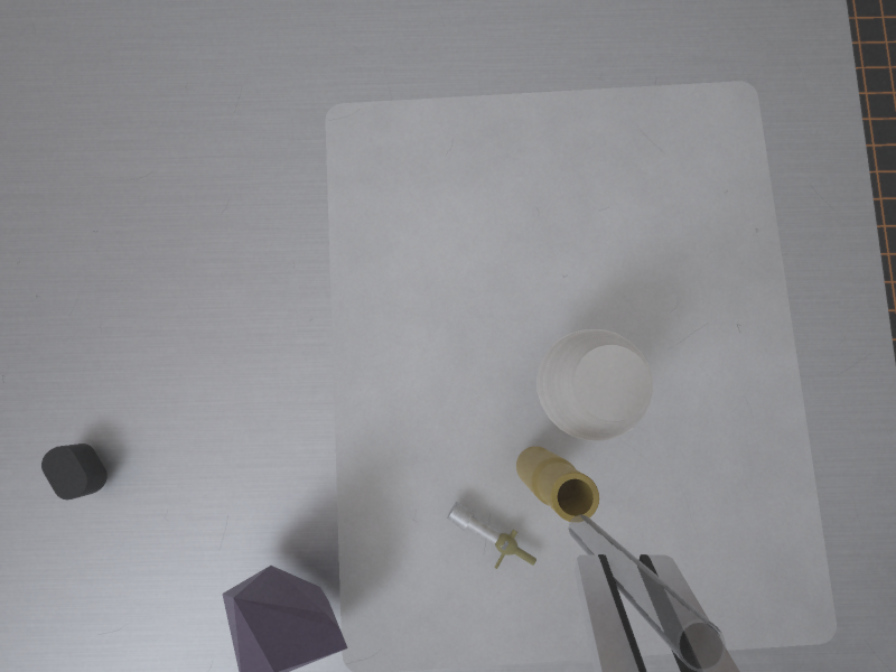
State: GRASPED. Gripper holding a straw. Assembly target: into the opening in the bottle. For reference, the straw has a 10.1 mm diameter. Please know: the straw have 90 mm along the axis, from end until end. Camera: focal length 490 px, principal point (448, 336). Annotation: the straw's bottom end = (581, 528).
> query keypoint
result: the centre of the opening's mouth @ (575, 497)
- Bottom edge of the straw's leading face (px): (582, 541)
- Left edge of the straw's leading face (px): (568, 528)
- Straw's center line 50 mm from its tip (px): (628, 574)
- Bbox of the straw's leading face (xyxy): [568, 514, 594, 541]
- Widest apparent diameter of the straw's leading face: 27 px
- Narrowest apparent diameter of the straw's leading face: 26 px
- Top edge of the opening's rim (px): (574, 478)
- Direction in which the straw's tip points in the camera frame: [0.00, 0.12, 0.99]
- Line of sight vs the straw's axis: 20 deg
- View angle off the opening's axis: 18 deg
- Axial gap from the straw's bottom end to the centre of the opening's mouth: 20.3 mm
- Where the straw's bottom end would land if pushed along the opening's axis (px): (568, 515)
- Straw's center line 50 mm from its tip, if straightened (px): (628, 574)

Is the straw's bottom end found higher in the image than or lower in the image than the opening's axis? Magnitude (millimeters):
Lower, 7.6 mm

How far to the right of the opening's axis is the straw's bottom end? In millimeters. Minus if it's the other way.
-3.1
